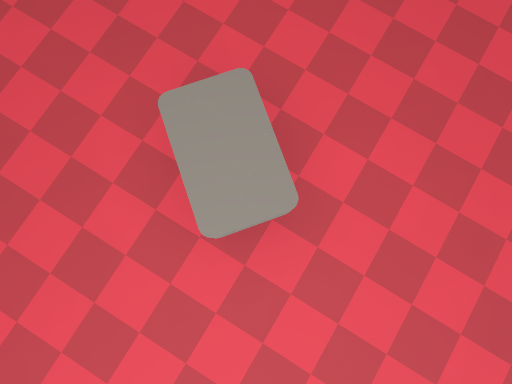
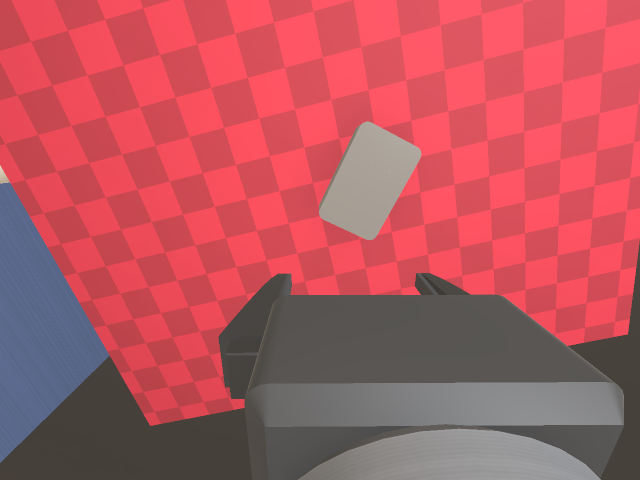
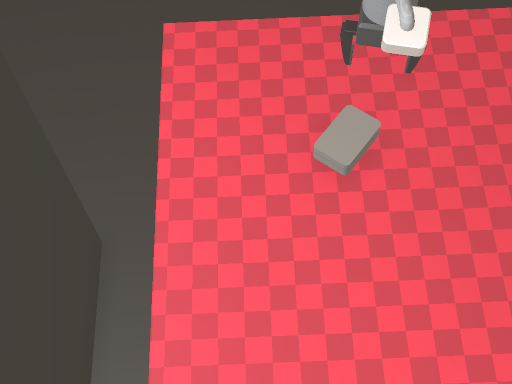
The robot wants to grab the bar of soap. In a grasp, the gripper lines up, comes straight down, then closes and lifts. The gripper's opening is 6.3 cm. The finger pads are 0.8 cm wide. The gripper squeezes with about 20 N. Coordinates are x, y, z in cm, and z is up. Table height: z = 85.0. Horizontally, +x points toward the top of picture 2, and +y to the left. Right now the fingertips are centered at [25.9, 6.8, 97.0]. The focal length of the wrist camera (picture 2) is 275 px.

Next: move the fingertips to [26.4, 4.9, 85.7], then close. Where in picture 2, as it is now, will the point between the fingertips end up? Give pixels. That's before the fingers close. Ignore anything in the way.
[359, 217]

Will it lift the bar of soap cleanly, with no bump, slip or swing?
No

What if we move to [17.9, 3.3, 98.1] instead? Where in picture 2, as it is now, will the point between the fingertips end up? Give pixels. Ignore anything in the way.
[412, 416]

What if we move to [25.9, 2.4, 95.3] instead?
[427, 265]
